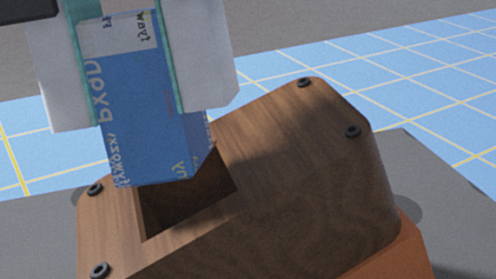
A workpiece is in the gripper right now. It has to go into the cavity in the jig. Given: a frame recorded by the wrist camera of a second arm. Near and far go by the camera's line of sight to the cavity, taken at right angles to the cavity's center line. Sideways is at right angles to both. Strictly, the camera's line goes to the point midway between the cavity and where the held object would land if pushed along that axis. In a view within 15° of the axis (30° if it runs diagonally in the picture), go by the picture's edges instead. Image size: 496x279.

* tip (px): (168, 169)
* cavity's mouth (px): (183, 186)
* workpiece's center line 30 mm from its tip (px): (140, 47)
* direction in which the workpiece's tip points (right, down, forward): [0.17, 0.97, 0.16]
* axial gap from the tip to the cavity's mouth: 8.6 mm
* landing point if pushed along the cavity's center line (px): (183, 194)
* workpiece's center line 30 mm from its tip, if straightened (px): (108, 65)
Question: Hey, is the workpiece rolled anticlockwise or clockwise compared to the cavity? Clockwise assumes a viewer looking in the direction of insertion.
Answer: clockwise
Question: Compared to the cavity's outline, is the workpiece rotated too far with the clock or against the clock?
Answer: with
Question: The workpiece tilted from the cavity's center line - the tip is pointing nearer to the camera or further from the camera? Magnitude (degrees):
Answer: nearer, 13 degrees
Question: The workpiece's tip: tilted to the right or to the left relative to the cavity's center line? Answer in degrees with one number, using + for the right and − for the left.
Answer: -15
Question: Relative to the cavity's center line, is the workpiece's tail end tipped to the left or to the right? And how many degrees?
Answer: right, 15 degrees
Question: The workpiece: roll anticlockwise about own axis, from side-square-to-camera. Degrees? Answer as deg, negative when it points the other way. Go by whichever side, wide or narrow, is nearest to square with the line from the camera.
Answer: -22
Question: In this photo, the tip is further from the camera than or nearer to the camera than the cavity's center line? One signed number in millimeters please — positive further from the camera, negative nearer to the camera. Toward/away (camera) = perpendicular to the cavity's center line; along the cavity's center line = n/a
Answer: -3.3
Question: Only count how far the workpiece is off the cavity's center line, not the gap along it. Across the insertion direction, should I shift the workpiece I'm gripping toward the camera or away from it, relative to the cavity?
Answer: I should shift it away from the camera.
